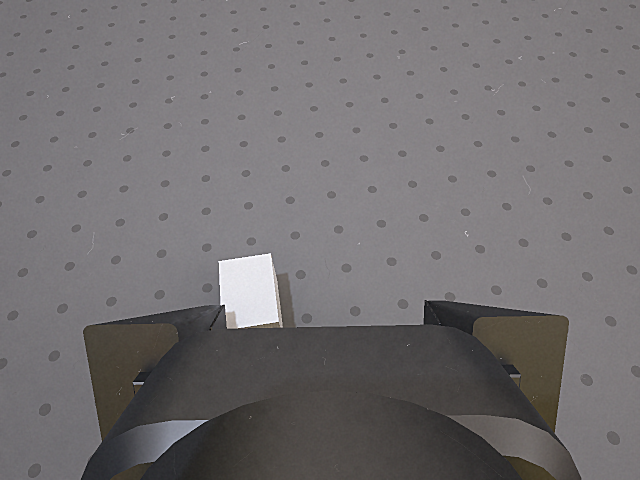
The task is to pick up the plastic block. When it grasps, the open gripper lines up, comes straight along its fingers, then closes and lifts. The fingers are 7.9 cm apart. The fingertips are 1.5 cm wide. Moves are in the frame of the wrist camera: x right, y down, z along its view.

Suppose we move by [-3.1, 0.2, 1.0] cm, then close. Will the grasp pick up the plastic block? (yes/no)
yes

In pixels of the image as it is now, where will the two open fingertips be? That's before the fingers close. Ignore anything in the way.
[159, 323] and [345, 319]

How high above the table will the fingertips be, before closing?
2.3 cm

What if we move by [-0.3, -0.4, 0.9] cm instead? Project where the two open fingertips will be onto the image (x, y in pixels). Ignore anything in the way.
[223, 307] and [410, 304]

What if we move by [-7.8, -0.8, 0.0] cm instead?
[32, 301] and [228, 296]

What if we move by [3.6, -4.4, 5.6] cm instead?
[316, 219] and [465, 216]

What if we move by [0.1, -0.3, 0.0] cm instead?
[229, 315] and [426, 311]
